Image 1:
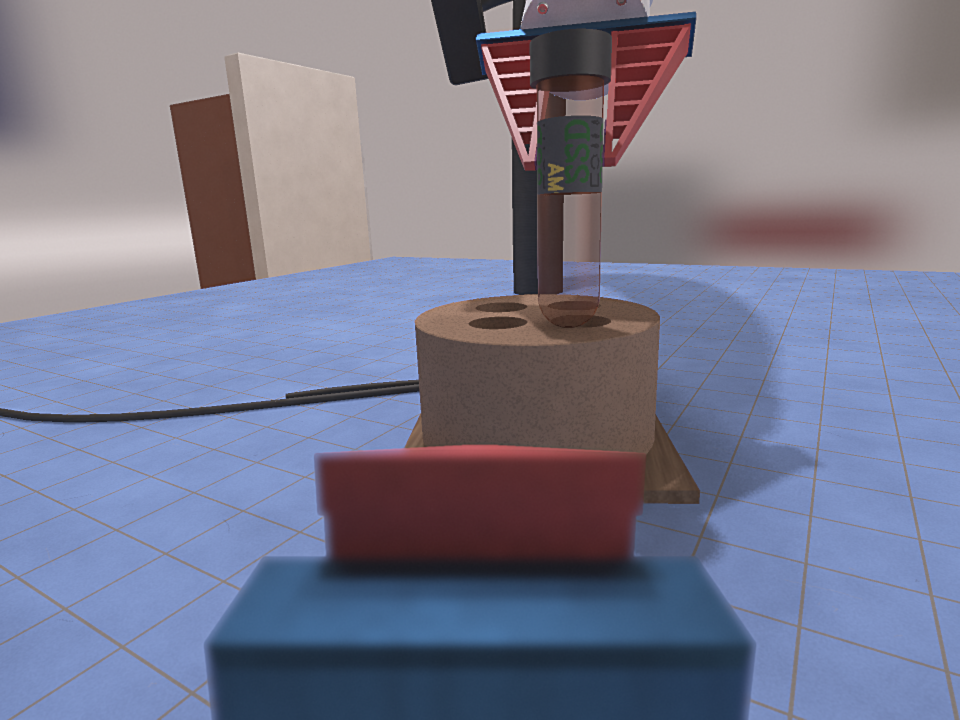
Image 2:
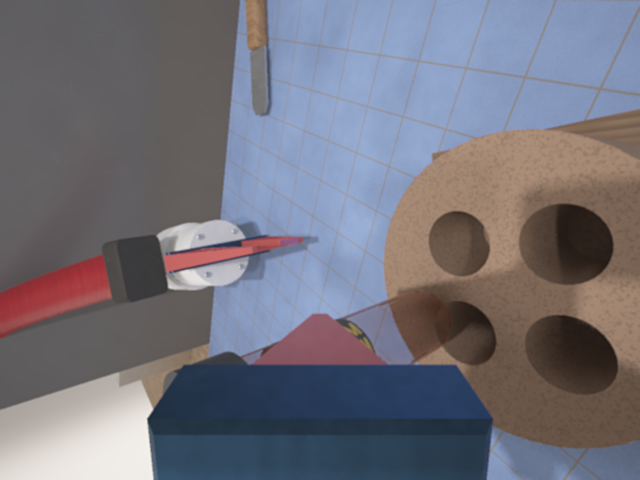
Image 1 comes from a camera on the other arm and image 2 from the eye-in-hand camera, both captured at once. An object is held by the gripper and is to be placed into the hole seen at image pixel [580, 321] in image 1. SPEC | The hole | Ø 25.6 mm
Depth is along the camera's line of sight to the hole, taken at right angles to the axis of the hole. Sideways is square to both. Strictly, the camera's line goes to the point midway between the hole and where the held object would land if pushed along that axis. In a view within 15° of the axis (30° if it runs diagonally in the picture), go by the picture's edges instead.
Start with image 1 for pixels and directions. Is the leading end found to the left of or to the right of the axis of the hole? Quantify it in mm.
Left, 4.9 mm
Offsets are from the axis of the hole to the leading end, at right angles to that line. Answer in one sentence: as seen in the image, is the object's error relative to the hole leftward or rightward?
Its error is leftward.
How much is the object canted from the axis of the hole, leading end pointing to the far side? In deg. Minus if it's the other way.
-2
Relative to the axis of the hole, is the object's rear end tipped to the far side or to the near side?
Far side
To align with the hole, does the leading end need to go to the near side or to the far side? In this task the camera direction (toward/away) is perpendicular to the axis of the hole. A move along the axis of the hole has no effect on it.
Far side
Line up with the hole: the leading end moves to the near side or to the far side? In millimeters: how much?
Far side, 12.7 mm
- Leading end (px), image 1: (568, 327)
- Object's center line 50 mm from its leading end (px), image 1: (569, 200)
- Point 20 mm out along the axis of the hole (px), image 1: (581, 274)
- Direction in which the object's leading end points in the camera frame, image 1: [0.03, 0.97, 0.24]
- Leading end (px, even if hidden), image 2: (434, 313)
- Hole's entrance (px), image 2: (463, 332)
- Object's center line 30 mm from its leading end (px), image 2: (391, 335)
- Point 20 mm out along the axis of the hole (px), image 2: (434, 348)
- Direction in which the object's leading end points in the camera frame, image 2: [0.74, -0.13, 0.66]
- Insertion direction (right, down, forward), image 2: [0.77, -0.13, 0.63]
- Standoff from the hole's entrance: 0.3 mm
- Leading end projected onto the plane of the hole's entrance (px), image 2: (435, 313)
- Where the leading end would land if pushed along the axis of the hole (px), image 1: (568, 327)
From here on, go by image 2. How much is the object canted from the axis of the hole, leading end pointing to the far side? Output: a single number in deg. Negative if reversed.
2
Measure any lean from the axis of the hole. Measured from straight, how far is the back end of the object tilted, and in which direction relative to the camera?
2°, toward the camera
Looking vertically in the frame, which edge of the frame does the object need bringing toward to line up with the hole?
The bottom edge
